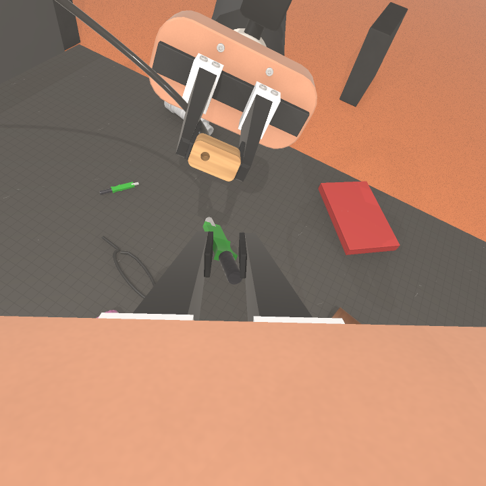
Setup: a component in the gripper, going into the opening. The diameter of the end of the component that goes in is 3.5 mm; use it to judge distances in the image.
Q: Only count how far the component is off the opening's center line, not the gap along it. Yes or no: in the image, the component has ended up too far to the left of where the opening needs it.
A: No
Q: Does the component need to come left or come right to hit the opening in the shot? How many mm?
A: Left, 6.7 mm
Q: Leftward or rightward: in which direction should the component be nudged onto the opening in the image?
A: Leftward
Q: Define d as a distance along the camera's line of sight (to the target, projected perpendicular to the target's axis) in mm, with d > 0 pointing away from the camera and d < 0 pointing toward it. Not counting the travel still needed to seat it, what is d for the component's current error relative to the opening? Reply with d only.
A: 28.3
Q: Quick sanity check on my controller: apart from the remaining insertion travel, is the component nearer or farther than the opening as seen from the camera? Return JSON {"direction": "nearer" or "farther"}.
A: {"direction": "farther"}
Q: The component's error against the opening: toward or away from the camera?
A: Away
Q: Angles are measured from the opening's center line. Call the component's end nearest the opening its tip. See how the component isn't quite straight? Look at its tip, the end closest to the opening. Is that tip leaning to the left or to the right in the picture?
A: Left
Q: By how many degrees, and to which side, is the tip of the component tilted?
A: 13.8° to the left
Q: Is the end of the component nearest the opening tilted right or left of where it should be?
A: left
